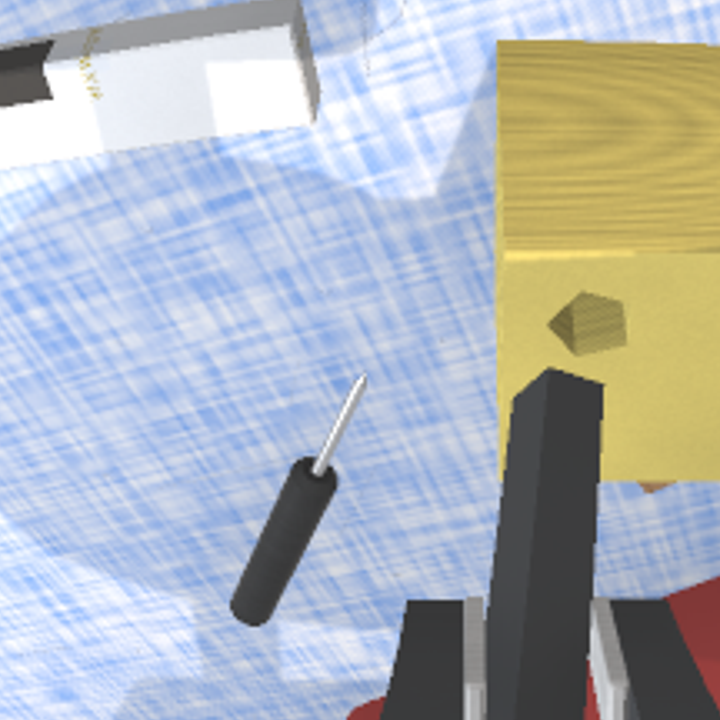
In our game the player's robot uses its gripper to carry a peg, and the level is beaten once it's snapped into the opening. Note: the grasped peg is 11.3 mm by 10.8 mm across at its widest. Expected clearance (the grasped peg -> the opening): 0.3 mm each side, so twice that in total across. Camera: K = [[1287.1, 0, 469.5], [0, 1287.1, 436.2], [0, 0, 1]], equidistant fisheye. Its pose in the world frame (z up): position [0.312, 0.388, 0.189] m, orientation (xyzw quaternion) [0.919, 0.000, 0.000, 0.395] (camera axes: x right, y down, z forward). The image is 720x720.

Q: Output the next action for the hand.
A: Tilt the peg's back end 6.2 deg to the right, pivoting on its tip. Shift the peg 4.8 mm to the right and 8.1 mm away from the viewer. Then push it straight in.

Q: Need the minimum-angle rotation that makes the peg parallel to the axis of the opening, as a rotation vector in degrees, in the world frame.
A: [0, 6, 0]

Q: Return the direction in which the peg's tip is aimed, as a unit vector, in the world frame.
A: [0.11, 0.01, -0.99]

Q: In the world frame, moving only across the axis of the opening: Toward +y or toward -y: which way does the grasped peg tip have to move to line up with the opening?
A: -y

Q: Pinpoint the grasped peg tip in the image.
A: (562, 401)

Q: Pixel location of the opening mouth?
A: (592, 324)

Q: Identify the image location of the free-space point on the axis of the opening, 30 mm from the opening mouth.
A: (609, 490)

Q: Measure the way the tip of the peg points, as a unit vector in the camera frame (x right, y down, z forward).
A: [0.11, -0.73, 0.68]

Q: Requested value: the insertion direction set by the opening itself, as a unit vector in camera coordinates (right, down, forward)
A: [0.00, -0.73, 0.69]

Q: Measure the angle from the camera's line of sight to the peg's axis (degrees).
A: 45.2 deg

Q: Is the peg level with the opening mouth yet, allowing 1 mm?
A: no

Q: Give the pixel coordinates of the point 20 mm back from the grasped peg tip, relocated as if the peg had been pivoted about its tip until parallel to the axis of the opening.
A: (570, 530)

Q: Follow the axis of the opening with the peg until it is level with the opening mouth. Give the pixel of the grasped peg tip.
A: (553, 282)
